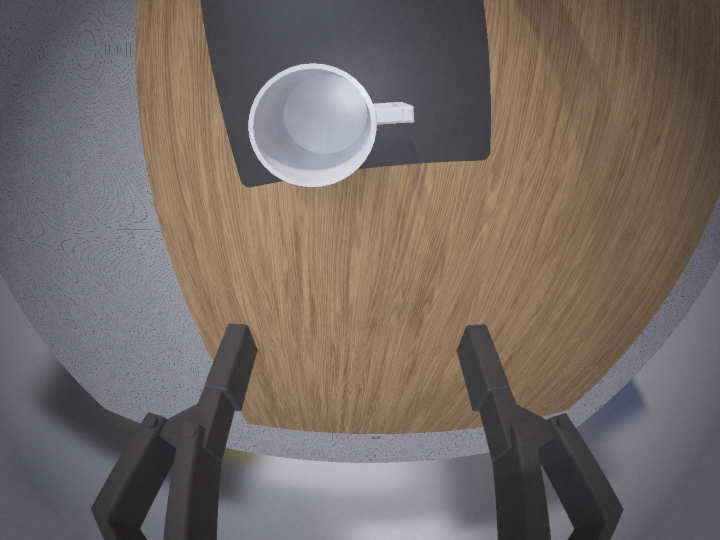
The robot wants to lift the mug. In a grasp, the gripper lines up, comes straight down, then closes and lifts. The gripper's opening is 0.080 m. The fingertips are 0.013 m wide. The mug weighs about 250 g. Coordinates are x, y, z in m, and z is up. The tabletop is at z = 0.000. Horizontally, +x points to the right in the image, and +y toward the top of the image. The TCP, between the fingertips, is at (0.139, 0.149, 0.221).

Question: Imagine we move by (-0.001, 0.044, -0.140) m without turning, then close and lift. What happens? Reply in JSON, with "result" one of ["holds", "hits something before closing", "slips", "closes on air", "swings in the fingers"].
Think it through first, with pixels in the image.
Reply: Open fingertips: (300, 142) and (411, 142)
Their height above the table: 0.081 m
Way in: clear.
The fingers overlap it by 0.012 m from their tips.
Width at the pads: 0.008 m
Once gripped, the pads press on it head-on.
Weight: about 250 g
Center of mass: (327, 117), 0.037 m horizontally from the middle of where it's gripped
The pads can hold that.
Answer: {"result": "holds"}
